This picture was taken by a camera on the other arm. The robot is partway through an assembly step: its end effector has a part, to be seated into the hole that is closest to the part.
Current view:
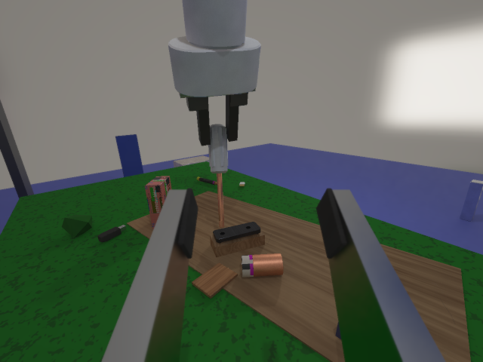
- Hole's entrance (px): (222, 233)
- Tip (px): (221, 227)
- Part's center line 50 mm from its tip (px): (220, 193)
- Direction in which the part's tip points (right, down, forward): [0.04, 1.00, 0.05]
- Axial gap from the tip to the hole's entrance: 10.7 mm
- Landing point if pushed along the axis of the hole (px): (222, 233)
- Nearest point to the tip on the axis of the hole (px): (221, 227)
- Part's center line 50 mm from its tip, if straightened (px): (219, 195)

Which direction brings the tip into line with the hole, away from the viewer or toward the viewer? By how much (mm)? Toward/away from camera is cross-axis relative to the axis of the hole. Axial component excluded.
Can't tell exactly from this view: somewhere between 7.0 mm toward and 5.0 mm away. I'd look again from closer, or from another side.

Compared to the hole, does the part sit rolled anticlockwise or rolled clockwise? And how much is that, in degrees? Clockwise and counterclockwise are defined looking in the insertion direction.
Hard to tell from this view: somewhere between 61° clockwise and 24° anticlockwise. A closer look or another angle would help.

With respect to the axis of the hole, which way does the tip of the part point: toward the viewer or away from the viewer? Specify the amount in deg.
Toward, 16°

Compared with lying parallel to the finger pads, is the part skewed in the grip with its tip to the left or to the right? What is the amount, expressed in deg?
Left, 8°
